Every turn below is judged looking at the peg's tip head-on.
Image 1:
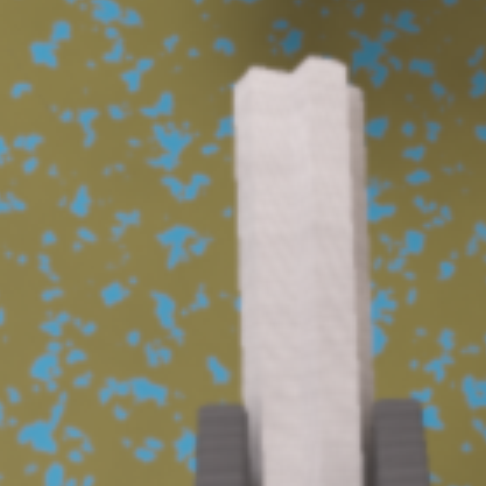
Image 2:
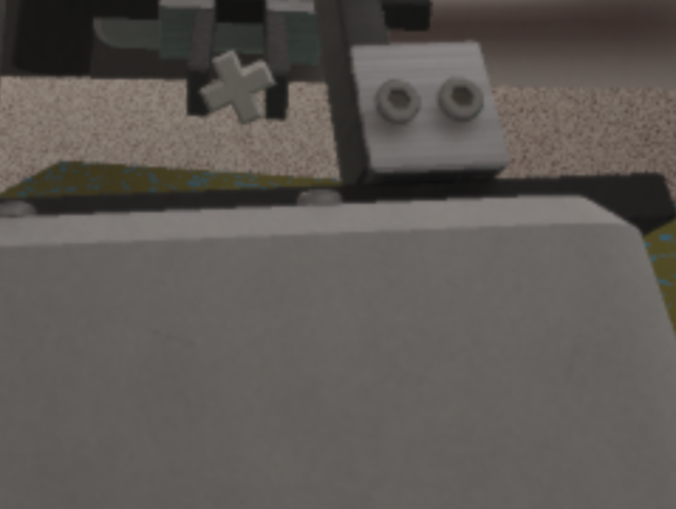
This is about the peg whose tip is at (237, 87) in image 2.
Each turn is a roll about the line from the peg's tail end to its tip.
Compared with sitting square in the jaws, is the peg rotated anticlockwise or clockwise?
Anticlockwise
